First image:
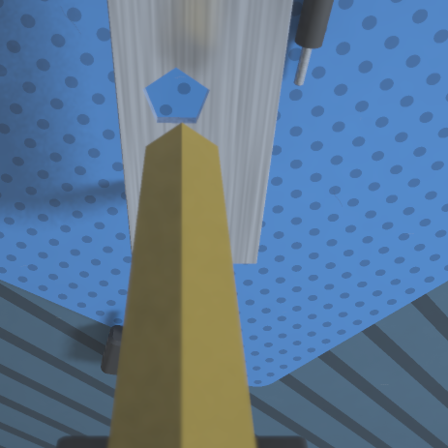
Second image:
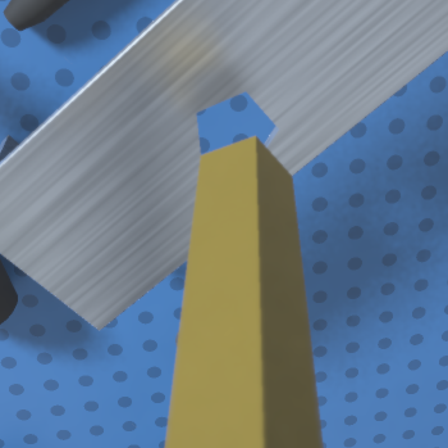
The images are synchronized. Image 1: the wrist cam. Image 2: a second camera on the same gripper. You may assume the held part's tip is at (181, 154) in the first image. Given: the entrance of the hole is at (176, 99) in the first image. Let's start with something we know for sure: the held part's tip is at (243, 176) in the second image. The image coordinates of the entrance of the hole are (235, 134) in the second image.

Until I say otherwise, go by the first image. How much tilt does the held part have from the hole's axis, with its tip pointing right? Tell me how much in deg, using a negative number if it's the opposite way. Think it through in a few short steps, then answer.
Tip at (181, 154)
50 mm back along its center line: (181, 276)
If it were straight, that would be at (176, 301)
The difference has a component of 4.2 px right
At about 5.02 px/mm, that's 4.2 / 5.02 = 0.8 mm
Its back end leans asin(0.8 / 50) = 1° that way, so its tip points left
=> -1
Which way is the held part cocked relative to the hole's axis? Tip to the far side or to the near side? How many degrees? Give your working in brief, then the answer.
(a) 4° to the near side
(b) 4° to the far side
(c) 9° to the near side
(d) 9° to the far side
If it were straight, the held part would be seen about 37° from end-on
It's seen about 28° from end-on
Its back end leans 37 - 28 = 9° to the near side, so its tip points to the far side
=> d
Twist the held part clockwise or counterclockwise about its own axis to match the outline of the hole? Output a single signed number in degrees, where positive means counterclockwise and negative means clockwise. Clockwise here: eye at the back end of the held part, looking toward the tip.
0
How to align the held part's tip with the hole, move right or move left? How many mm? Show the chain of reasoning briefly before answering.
Tip at (181, 154), hole at (176, 99)
Gap along the axis ≈ 29.3 mm
Pushed straight in, it lands at (184, 99)
Its miss has a component of 7.8 px right
Scale that way ≈ 3.14 px/mm
Offset = 7.8 / 3.14 = 2.5 mm
=> left, 2.5 mm
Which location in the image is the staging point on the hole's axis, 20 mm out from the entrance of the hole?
(174, 135)
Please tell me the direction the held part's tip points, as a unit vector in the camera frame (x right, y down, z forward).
[0.00, -0.54, 0.84]
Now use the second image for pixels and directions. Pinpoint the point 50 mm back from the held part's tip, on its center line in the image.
(241, 340)
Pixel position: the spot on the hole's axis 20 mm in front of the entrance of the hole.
(244, 166)
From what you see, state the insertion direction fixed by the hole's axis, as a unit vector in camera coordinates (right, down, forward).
[-0.12, -0.48, 0.87]
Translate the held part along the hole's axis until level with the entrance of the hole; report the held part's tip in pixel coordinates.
(228, 126)
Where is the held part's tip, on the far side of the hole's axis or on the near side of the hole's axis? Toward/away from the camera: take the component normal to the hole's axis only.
near side
